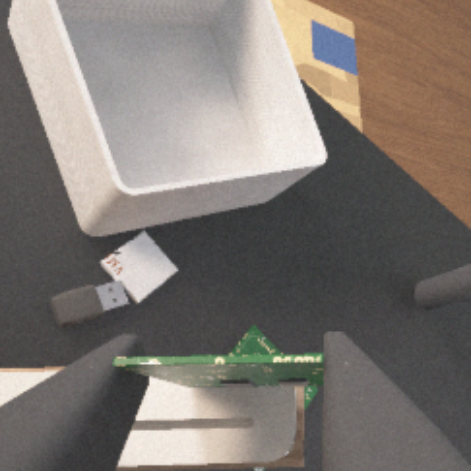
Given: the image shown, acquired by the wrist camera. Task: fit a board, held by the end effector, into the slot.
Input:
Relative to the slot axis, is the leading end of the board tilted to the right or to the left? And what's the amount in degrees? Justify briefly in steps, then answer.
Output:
Leading end at x=258, y=383
50 mm back along its center line: x=226, y=364
If it were straight, that would be at x=222, y=364
The difference has a component of 4.4 px to the right
At about 5.03 px/mm, that's 4.4 / 5.03 = 0.9 mm
Its back end leans asin(0.9 / 50) = 1° that way, so its leading end points to the left
Answer: left, 1°
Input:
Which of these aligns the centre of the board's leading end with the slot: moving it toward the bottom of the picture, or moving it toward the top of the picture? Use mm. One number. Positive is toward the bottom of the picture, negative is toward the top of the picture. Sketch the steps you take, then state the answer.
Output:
Leading end at x=258, y=383, slot at x=181, y=424
Gap along the axis ≈ 0.5 mm
Pushed straight in, it lands at x=258, y=384
Its miss has a component of 40.5 px toward the top of the picture
Scale that way ≈ 3.61 px/mm
Offset = 40.5 / 3.61 = 11.2 mm
Answer: 11.2
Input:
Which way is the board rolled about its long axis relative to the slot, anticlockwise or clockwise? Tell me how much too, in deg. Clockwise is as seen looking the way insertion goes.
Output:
0°
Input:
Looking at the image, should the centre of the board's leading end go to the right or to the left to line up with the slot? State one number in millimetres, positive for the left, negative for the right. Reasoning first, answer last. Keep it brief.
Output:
Leading end at x=258, y=383, slot at x=181, y=424
Gap along the axis ≈ 0.5 mm
Pushed straight in, it lands at x=258, y=384
Its miss has a component of 74.0 px to the right
Scale that way ≈ 3.52 px/mm
Offset = 74.0 / 3.52 = 21.0 mm
Answer: 21.0
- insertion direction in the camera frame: [-0.04, 0.29, 0.96]
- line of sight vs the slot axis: 16°
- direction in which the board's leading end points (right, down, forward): [-0.05, 0.29, 0.96]
